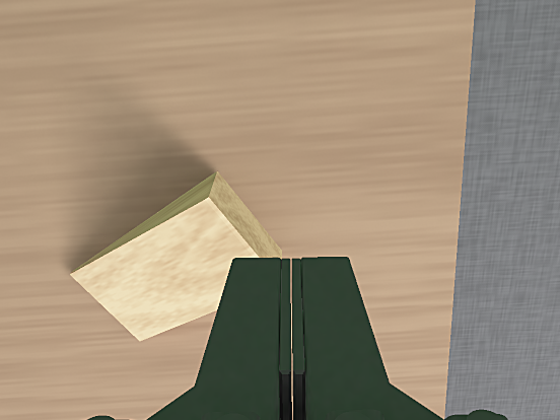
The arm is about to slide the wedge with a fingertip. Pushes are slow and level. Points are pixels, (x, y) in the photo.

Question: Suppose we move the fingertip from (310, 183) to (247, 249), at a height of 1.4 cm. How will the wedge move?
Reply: It slides, and turns clockwise by about 15° (seen from above).
